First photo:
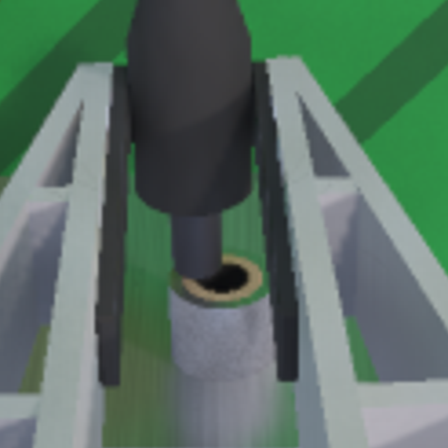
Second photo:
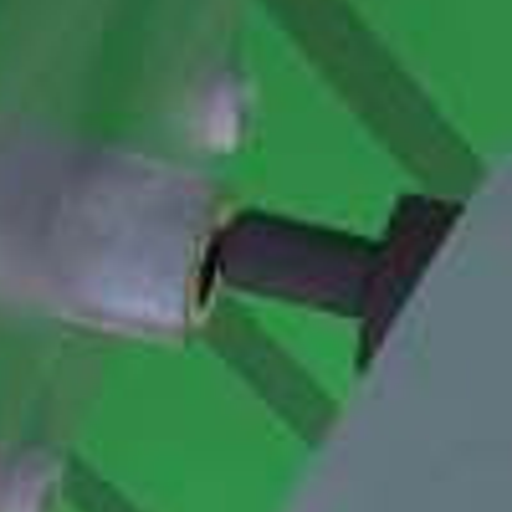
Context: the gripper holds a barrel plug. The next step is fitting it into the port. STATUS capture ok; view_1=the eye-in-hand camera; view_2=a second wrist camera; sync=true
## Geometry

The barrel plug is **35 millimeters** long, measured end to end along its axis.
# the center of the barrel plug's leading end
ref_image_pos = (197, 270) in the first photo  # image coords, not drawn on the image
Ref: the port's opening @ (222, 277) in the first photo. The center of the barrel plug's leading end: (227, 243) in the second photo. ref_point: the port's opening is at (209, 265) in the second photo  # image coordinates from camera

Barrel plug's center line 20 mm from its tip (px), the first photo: (191, 108)
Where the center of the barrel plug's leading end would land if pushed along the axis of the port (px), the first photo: (198, 279)
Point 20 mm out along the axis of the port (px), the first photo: (219, 116)

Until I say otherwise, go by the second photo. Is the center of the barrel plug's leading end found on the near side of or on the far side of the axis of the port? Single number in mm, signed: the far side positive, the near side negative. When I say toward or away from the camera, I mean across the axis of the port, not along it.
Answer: -2

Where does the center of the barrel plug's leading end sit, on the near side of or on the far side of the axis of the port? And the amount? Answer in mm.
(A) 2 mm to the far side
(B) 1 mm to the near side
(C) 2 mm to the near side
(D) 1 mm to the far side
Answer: C
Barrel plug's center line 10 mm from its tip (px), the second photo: (368, 280)
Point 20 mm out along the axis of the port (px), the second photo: (492, 338)
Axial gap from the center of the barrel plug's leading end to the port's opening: 1 mm
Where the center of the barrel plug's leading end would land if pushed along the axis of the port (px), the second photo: (209, 239)
